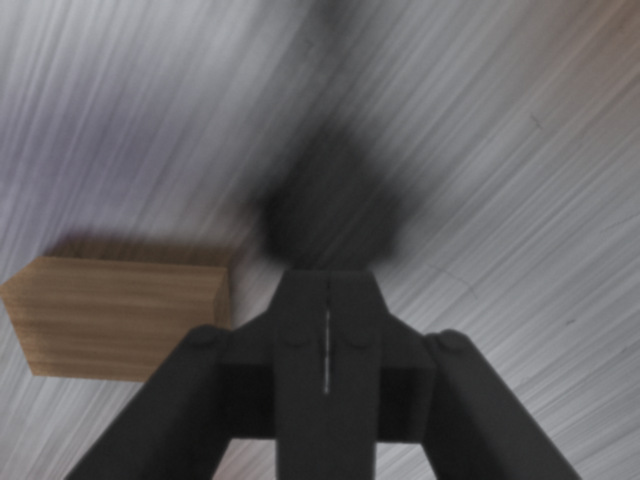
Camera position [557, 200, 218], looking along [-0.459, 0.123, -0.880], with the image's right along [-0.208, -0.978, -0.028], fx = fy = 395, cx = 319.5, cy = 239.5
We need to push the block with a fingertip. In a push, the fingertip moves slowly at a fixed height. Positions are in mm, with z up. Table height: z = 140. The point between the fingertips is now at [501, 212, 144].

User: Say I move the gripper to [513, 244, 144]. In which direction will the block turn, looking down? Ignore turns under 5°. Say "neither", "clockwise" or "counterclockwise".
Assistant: counterclockwise
